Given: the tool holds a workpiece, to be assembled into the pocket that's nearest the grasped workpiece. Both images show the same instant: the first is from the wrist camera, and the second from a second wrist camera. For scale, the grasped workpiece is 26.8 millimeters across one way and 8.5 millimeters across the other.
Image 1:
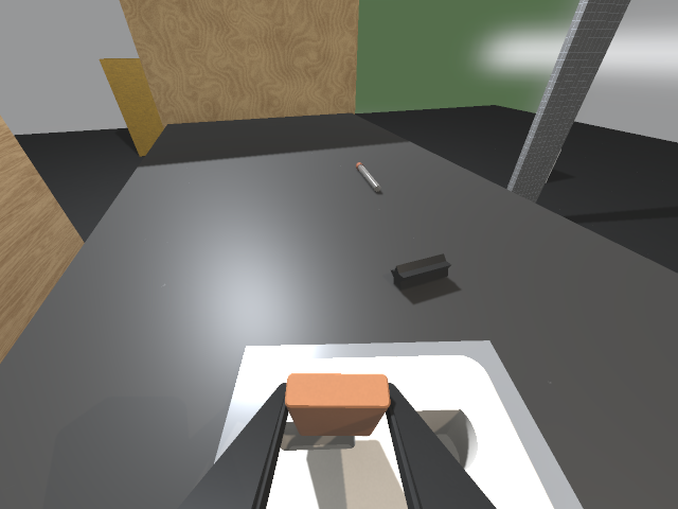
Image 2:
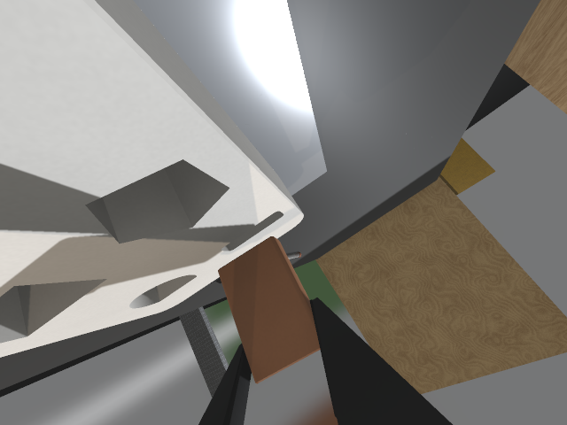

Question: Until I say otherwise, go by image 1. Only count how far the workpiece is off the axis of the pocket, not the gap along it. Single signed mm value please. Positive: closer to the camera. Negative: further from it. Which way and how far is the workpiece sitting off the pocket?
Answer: -0.9
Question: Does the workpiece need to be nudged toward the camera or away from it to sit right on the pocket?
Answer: Toward it
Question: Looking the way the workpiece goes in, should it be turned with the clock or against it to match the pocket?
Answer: Against it
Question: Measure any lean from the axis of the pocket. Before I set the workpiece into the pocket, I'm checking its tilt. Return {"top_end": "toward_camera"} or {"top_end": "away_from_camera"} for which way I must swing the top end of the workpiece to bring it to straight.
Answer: {"top_end": "away_from_camera"}
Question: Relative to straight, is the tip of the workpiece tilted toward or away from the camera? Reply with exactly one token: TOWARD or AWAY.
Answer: AWAY
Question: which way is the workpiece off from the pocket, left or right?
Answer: right
